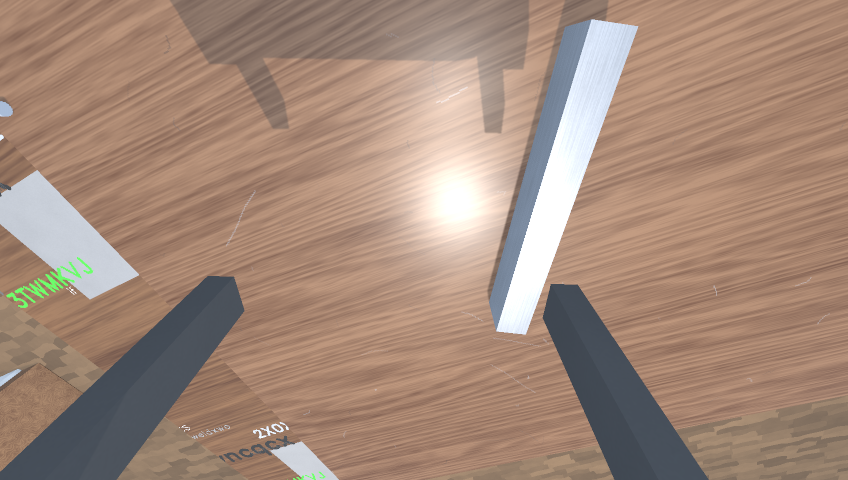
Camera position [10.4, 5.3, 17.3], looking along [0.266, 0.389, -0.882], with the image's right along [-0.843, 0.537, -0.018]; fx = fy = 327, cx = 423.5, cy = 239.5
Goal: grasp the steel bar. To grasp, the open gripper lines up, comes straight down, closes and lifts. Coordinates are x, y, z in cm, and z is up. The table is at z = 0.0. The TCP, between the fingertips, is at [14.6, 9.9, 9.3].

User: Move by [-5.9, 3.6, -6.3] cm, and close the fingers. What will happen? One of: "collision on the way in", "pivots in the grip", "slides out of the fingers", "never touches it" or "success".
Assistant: never touches it

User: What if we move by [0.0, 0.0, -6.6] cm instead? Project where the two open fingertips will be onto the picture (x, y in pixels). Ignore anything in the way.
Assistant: [310, 209] and [503, 213]

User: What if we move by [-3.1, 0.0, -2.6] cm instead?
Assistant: [339, 209] and [604, 215]

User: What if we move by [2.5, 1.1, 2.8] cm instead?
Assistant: [152, 428] and [507, 438]

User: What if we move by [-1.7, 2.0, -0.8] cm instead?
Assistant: [334, 297] and [610, 303]
